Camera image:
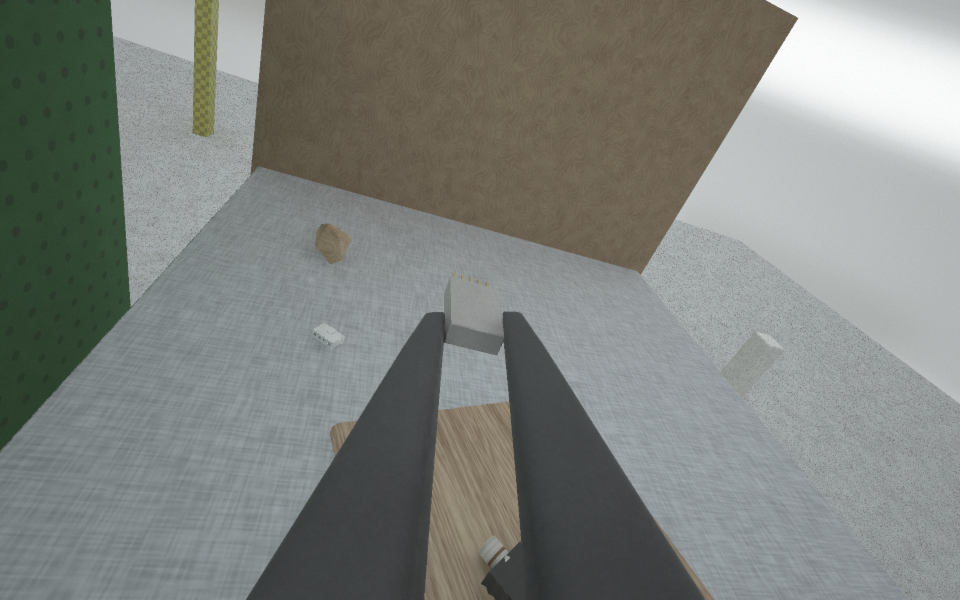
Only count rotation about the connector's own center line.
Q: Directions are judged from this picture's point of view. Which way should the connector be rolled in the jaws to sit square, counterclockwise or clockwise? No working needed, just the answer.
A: Counterclockwise

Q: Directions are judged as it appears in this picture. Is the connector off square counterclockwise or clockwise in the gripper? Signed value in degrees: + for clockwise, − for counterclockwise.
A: 19.3

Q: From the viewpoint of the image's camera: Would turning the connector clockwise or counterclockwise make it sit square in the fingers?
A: Counterclockwise

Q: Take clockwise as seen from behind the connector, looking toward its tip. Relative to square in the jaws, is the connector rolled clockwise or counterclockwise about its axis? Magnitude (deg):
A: Clockwise, 19.3°
